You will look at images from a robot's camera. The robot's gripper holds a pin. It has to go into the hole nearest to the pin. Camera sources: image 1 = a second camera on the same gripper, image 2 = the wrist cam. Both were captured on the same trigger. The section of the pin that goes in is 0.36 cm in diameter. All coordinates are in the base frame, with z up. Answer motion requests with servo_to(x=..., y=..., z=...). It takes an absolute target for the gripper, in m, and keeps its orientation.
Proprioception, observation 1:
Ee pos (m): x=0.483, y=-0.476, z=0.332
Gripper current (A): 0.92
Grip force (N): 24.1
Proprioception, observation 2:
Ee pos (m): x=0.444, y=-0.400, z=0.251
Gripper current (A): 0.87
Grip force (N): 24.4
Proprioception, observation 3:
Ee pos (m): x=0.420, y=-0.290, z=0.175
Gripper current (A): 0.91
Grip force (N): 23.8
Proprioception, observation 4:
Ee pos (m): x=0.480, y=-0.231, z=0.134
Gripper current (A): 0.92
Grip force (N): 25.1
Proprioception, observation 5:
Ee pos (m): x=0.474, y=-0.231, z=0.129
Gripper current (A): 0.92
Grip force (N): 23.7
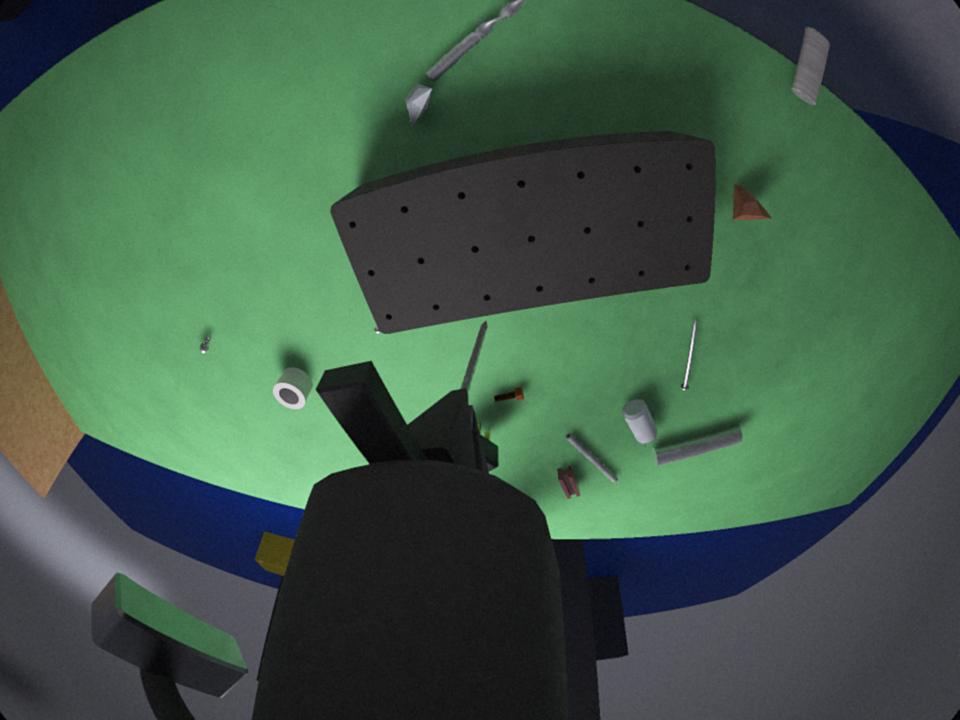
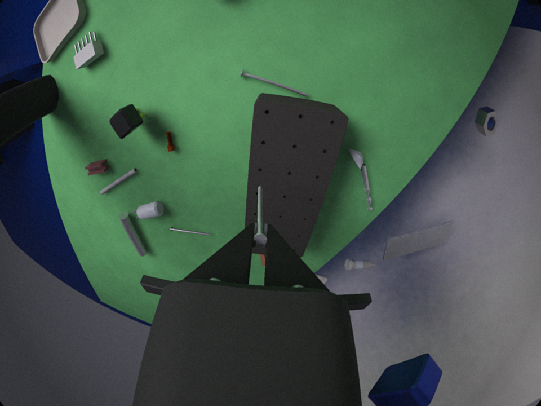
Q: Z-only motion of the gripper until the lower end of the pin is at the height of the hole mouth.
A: servo_to(x=0.474, y=-0.231, z=0.102)
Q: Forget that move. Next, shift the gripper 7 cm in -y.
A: servo_to(x=0.474, y=-0.301, z=0.129)
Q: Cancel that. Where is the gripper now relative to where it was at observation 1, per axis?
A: x=-0.009, y=0.245, z=-0.203
